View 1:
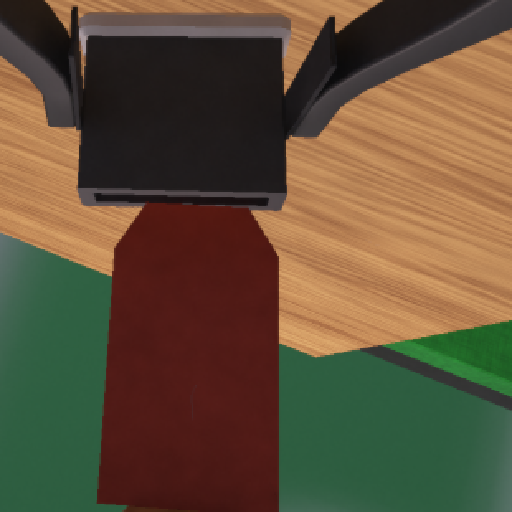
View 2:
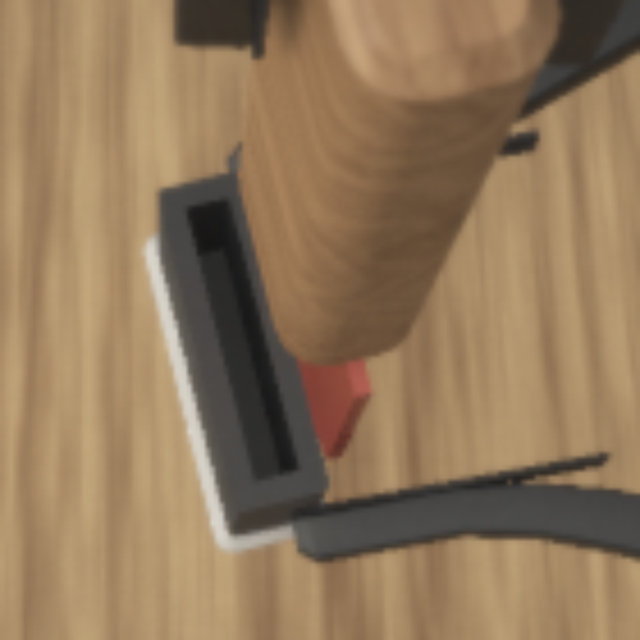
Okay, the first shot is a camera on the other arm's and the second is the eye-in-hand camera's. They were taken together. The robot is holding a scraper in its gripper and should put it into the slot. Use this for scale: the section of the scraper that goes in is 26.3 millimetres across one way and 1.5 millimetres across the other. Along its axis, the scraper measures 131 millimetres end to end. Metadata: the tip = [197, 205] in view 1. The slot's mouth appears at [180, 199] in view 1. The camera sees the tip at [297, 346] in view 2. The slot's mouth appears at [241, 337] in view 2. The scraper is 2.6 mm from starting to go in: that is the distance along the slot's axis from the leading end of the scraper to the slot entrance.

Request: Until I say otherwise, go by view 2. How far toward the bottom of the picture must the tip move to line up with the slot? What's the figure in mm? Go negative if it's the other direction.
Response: -1
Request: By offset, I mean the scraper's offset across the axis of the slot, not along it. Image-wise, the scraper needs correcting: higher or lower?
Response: Higher
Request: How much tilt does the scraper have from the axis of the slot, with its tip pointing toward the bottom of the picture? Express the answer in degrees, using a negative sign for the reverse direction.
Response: 1
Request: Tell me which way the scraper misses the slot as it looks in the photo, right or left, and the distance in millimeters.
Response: Right, 6 millimeters
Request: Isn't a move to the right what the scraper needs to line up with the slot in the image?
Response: No
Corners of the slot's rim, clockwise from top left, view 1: [93, 193], [269, 197], [266, 206], [95, 201]
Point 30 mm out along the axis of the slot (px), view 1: [177, 380]
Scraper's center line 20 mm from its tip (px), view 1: [193, 327]
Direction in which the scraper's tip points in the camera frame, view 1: [0.07, -0.92, 0.38]
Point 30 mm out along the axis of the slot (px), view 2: [250, 283]
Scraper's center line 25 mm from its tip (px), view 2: [311, 296]
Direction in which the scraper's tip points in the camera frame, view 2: [-0.01, 0.33, 0.95]
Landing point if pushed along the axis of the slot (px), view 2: [296, 350]
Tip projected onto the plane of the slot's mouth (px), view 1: [197, 190]
